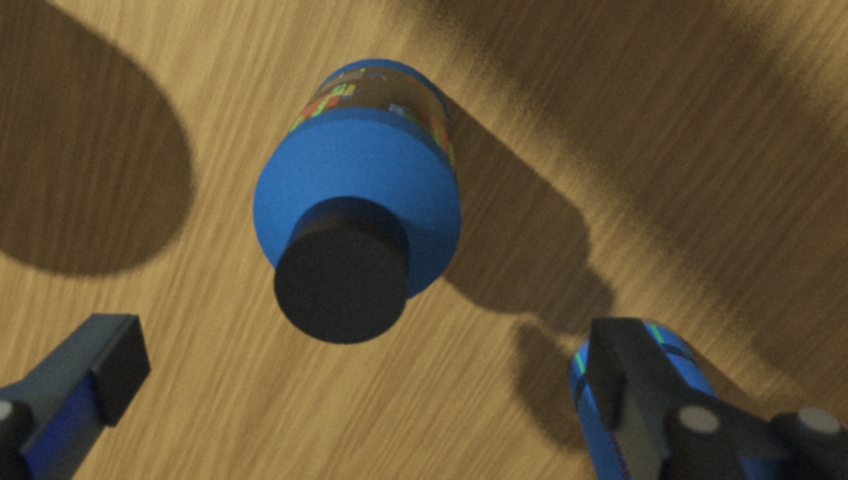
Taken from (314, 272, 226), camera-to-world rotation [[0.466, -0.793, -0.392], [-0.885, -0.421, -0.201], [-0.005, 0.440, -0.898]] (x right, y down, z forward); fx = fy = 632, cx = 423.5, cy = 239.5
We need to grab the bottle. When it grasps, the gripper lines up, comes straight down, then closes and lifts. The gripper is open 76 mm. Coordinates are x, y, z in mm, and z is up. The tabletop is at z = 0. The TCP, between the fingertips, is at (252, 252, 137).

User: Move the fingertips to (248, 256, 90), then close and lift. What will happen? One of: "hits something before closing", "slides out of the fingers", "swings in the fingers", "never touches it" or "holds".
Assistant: holds
